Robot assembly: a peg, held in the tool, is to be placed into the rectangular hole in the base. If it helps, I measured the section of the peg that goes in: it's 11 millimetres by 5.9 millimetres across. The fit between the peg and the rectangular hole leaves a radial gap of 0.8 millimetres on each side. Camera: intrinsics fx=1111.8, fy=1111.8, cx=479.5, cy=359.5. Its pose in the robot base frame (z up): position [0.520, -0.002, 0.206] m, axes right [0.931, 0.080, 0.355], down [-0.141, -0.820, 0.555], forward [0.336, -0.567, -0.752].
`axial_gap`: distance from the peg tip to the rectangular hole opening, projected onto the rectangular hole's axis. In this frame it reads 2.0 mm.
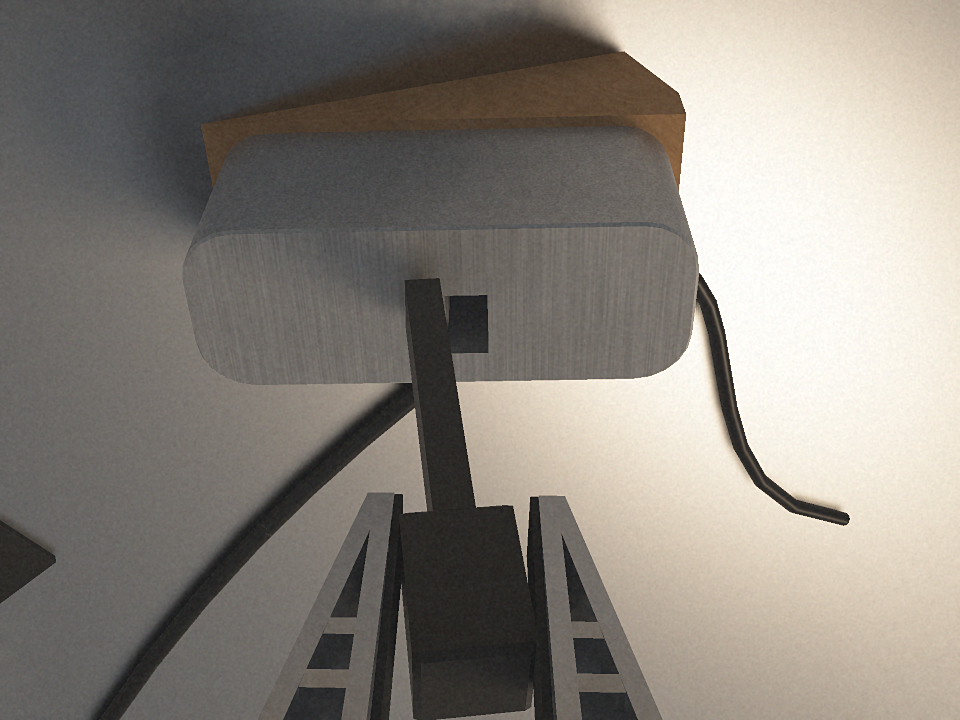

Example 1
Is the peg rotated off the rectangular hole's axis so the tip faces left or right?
left
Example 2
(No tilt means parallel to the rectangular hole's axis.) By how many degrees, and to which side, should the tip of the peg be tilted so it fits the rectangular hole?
8° to the right
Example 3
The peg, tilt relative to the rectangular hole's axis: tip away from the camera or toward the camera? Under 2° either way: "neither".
toward
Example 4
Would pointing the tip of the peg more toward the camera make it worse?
Yes
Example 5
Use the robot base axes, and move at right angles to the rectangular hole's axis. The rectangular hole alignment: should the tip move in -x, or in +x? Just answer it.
+x
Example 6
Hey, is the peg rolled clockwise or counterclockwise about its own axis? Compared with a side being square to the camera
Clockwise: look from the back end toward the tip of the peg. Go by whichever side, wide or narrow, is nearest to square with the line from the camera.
clockwise
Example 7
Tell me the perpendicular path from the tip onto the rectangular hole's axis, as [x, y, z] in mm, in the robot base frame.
[7.7, -5.5, 2.7]
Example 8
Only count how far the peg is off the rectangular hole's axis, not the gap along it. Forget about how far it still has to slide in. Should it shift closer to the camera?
No
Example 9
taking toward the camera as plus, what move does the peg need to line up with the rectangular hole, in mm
-6 mm
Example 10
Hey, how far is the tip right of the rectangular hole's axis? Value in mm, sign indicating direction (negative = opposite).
-8
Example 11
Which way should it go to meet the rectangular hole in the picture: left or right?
Right
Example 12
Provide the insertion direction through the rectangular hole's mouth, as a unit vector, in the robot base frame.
[0.35, 0.04, -0.93]
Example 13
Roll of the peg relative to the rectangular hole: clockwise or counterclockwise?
clockwise
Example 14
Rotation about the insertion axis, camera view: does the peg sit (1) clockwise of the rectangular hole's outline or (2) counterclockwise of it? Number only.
1
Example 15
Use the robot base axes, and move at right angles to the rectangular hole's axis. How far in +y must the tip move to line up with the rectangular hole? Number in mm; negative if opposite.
-6
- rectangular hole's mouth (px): (467, 324)
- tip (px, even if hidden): (422, 302)
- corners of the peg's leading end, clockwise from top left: (406, 280), (436, 278), (436, 323), (407, 325)
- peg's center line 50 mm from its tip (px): (453, 530)
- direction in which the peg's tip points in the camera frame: [-0.13, -0.68, 0.73]
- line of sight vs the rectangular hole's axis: 35°
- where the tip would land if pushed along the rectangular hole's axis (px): (422, 295)
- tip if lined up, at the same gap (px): (466, 331)
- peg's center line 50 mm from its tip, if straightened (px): (406, 506)
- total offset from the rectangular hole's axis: 10 mm
